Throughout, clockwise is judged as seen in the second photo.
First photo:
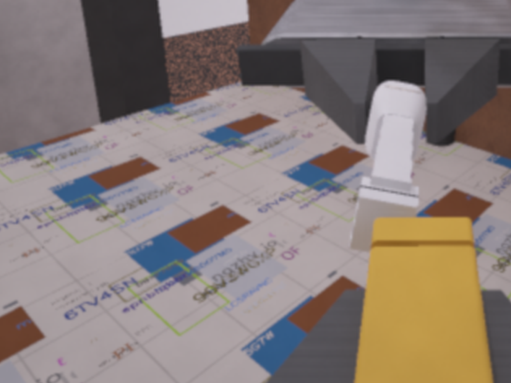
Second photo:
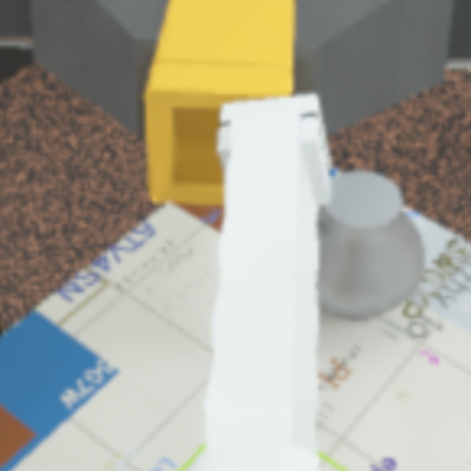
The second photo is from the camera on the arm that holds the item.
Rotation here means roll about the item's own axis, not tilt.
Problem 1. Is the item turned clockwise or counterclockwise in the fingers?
Counterclockwise
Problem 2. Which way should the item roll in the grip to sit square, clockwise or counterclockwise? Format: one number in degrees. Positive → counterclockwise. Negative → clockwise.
-12
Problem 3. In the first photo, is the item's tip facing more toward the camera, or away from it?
Toward
